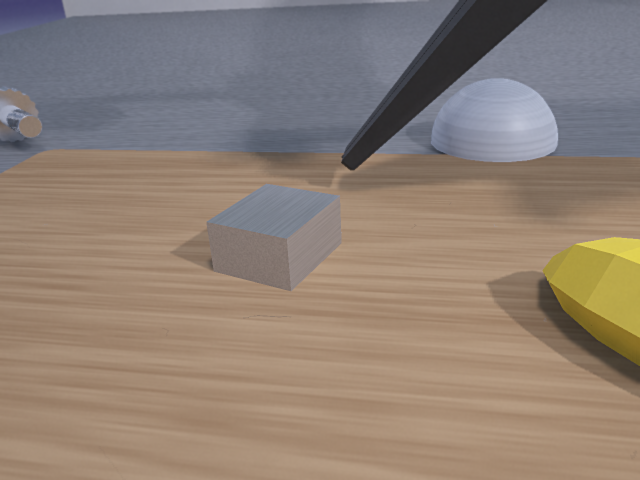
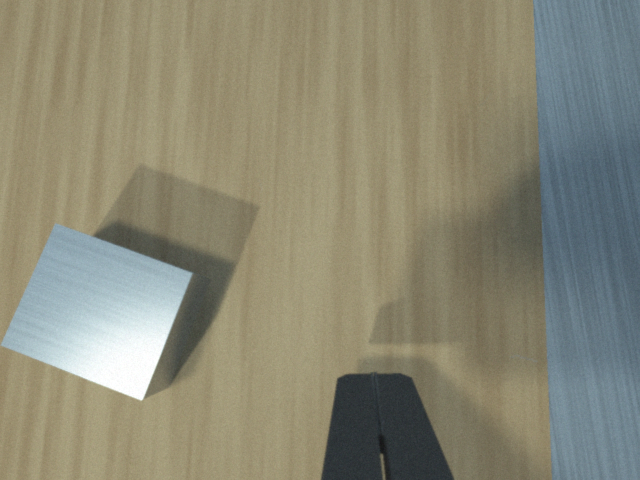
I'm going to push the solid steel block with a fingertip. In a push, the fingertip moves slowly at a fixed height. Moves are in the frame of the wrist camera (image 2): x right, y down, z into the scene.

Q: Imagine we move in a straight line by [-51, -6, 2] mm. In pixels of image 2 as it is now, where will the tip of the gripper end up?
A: [147, 352]

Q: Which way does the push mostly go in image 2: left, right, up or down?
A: left

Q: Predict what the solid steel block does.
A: It slides, and turns clockwise by about 20° (seen from above).

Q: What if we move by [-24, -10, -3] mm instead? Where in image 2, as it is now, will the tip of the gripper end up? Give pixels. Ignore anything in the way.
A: [261, 340]

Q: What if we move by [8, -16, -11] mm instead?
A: [418, 315]
